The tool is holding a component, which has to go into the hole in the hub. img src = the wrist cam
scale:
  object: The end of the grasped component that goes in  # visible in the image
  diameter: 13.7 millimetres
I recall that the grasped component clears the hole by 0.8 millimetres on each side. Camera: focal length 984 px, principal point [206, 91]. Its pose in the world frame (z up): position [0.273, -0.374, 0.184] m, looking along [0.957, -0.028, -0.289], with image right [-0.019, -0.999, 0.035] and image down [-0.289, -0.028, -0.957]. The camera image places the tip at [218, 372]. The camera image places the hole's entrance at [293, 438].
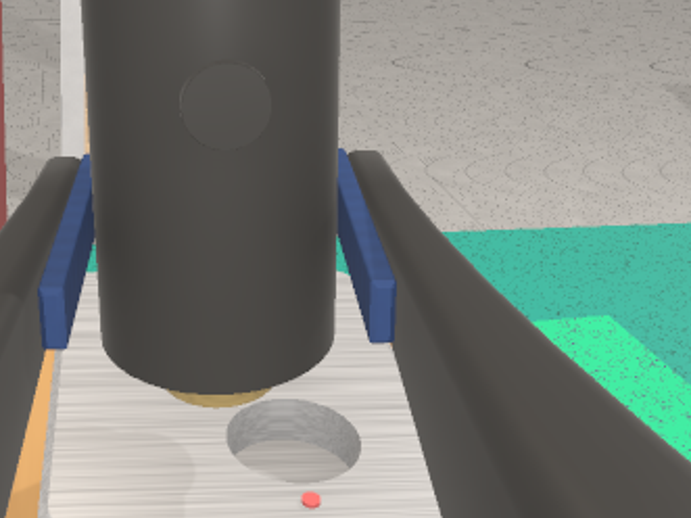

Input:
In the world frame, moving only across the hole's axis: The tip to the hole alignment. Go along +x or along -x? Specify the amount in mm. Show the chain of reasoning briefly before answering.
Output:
Move right ≈ 8.8 mm, along [-0.10, -0.99, 0.00]
Move farther from the camera ≈ -0.2 mm, along [0.99, -0.10, 0.00]
x: 8.8 × -0.1 + -0.2 × 0.99 = -1.1 mm
=> -x, 1.1 mm
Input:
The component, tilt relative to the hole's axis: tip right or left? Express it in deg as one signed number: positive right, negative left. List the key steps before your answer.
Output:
Tip at [218, 372]
30 mm back along its center line: [213, 117]
If it were straight, that would be at [229, 117]
The difference has a component of 16.7 px left
At about 9.72 px/mm, that's 16.7 / 9.72 = 1.7 mm
Its tail end leans asin(1.7 / 30) = 3° that way, so its tip points right
=> 3
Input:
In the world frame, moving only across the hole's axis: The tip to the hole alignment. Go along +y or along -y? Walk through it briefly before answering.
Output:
Move right ≈ 8.8 mm, along [-0.10, -0.99, 0.00]
Move farther from the camera ≈ -0.2 mm, along [0.99, -0.10, 0.00]
y: 8.8 × -0.99 + -0.2 × -0.1 = -8.7 mm
=> -y
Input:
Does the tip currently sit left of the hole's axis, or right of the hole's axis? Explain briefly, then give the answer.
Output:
Tip at [218, 372], hole at [293, 438]
Gap along the axis ≈ 7.5 mm
Pushed straight in, it lands at [216, 430]
Its miss has a component of 77.5 px left
Scale that way ≈ 8.85 px/mm
Offset = 77.5 / 8.85 = 8.8 mm
=> Left
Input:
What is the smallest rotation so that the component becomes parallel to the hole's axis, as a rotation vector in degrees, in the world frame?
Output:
[3, 0, 0]
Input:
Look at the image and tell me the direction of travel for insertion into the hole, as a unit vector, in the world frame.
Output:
[0.00, 0.00, -1.00]
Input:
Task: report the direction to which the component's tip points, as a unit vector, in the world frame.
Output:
[0.00, -0.06, -1.00]
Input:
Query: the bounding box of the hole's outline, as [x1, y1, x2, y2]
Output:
[226, 398, 360, 483]
